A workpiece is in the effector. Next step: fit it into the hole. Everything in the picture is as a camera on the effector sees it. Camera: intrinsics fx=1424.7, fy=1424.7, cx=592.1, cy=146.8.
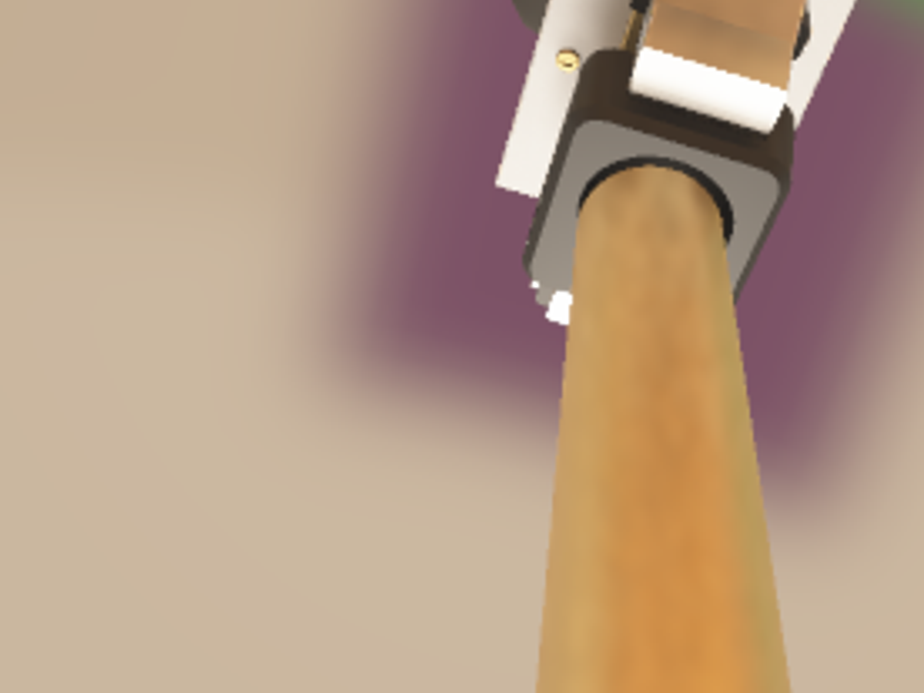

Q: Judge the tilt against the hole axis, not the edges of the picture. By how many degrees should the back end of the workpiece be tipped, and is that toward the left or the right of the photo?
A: 5°, toward the left.
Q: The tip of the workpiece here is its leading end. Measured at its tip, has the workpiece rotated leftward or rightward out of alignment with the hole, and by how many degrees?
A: Leftward, 5°
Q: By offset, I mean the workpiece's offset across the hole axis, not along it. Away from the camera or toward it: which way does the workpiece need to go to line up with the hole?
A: away
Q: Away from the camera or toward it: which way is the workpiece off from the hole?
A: toward
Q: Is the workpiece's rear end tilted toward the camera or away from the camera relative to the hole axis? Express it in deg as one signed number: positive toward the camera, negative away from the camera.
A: 18
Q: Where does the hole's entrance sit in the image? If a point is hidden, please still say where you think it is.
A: (655, 217)
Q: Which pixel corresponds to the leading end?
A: (649, 234)
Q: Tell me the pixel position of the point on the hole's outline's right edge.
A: (732, 232)
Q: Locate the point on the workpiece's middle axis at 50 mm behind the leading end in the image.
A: (654, 415)
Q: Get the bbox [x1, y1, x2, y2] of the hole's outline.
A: [578, 155, 733, 276]
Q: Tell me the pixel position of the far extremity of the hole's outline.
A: (645, 274)
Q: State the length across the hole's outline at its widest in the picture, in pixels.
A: 157 px
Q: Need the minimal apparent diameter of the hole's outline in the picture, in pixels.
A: 118 px
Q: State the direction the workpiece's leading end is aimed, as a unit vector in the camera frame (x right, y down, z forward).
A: [0.03, -0.35, 0.94]
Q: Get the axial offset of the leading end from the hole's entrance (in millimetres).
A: 14.0 mm
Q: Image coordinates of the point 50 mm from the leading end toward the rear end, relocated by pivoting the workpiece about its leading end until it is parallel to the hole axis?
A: (598, 512)
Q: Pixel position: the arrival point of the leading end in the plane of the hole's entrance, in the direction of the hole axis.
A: (660, 173)
